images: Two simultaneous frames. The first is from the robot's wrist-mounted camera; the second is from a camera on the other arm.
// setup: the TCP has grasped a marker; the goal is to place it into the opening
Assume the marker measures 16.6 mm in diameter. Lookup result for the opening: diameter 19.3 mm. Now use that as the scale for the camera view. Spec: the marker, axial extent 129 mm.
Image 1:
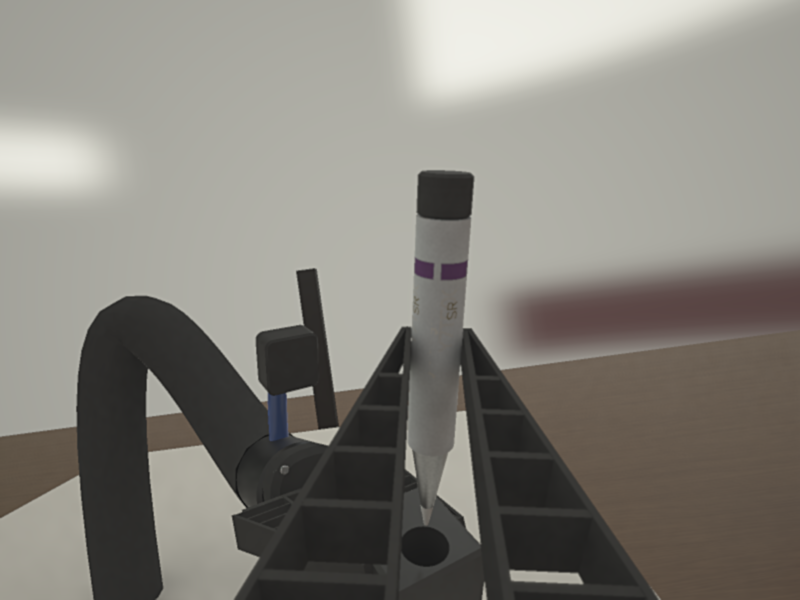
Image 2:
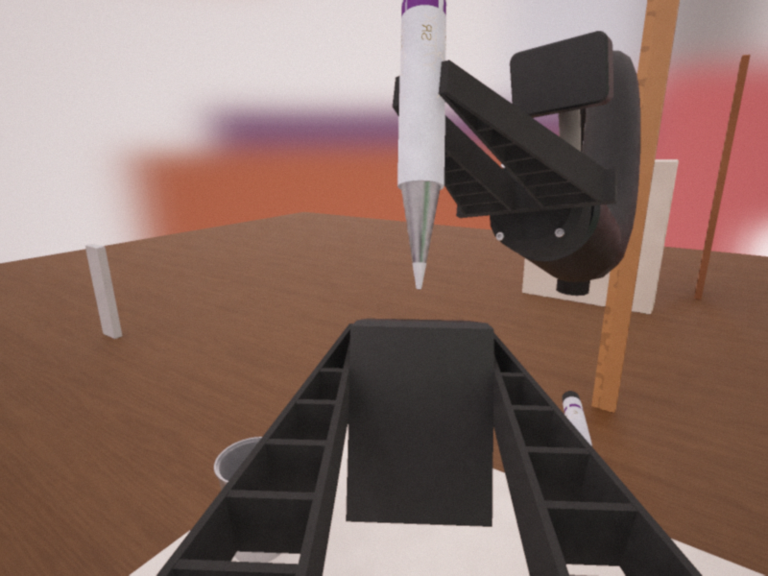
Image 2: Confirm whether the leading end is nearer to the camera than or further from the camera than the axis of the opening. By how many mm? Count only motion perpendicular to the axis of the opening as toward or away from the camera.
further, 0.2 mm
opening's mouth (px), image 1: [424, 545]
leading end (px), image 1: [426, 523]
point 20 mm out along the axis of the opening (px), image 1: [427, 503]
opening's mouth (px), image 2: [418, 319]
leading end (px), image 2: [418, 289]
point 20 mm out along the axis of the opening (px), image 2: [419, 263]
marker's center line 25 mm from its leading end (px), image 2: [420, 219]
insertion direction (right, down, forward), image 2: [-0.02, 1.00, -0.06]
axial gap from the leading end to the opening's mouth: 10.9 mm
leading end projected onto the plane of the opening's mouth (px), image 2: [418, 319]
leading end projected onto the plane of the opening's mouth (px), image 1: [424, 546]
